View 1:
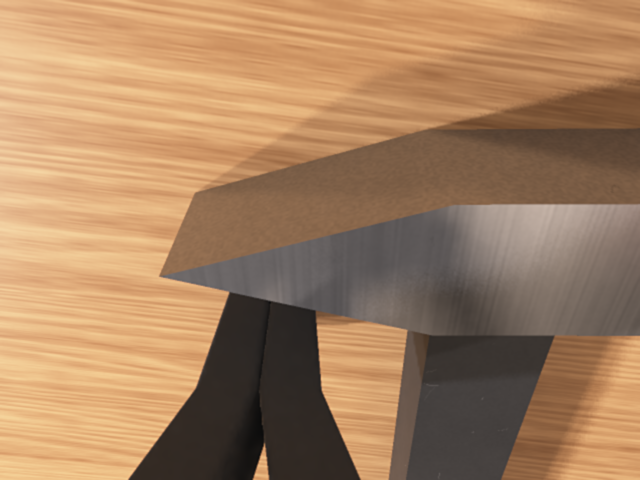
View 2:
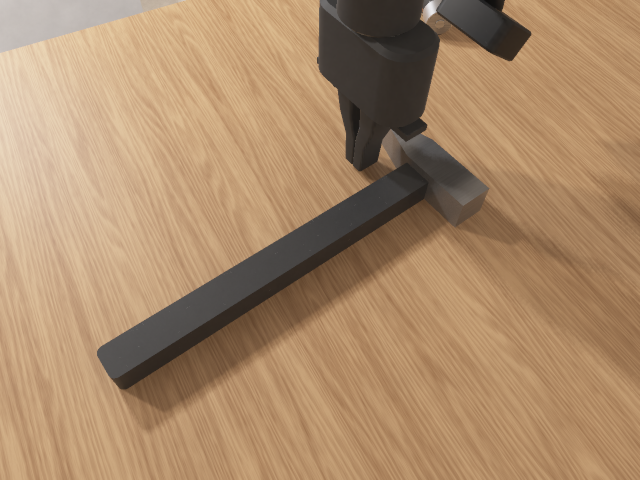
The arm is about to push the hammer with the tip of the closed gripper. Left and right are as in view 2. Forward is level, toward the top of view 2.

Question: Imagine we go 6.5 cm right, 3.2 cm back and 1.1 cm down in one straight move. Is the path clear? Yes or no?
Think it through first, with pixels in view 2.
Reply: Path of the gripper's tip: (361, 159) to (445, 200)
Height above the table: 0.6 cm to -0.5 cm
After 1.8 cm, a finger hits the hammer at (404, 151).
Answer: No
